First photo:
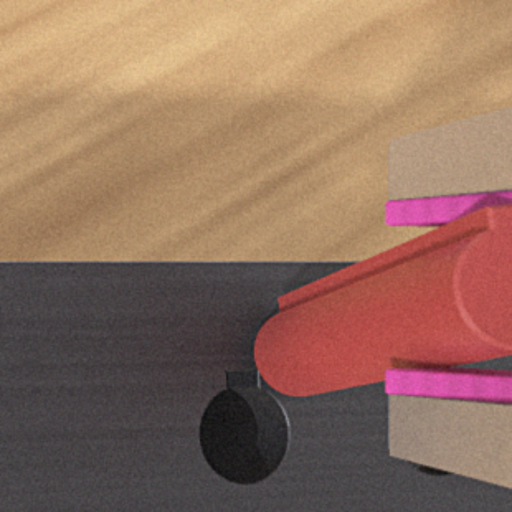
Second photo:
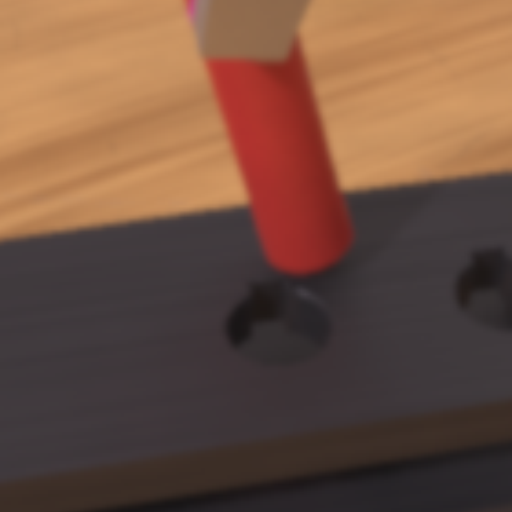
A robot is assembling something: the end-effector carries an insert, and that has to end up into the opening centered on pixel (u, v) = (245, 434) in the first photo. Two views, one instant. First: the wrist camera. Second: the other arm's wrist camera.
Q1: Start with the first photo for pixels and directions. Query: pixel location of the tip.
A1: [296, 353]
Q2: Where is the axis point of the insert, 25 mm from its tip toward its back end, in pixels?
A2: [381, 328]
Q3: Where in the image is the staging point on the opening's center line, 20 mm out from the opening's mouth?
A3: [345, 440]
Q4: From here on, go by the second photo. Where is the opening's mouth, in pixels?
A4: [278, 326]
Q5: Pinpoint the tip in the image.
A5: [309, 242]
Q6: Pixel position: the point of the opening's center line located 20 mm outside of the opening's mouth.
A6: [279, 189]
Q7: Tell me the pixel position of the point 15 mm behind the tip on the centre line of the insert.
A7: [279, 141]
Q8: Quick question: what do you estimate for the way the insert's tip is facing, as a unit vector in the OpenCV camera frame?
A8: [0.14, 0.66, 0.74]
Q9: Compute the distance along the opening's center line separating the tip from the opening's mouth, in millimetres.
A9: 2.9 mm
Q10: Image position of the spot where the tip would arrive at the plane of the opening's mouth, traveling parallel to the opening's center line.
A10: [309, 261]
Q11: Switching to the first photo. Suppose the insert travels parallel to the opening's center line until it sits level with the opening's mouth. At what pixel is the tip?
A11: [283, 354]
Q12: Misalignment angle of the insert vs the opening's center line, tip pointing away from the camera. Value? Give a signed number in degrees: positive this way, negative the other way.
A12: 13
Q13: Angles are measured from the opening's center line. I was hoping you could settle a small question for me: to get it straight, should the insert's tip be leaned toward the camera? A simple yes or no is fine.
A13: Yes
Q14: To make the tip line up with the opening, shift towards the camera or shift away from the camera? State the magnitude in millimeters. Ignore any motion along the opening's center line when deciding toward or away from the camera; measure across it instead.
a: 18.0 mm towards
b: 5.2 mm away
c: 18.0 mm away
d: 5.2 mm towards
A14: d
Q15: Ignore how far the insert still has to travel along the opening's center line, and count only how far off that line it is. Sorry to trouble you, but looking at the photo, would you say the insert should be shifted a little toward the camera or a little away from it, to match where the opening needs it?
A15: toward
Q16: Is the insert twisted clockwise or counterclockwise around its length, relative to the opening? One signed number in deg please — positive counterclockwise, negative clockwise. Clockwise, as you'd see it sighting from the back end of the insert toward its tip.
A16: 4
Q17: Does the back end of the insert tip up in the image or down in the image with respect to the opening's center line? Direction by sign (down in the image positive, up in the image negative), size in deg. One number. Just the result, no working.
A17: -4
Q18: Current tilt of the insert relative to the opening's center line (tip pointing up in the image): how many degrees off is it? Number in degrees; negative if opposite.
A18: -4
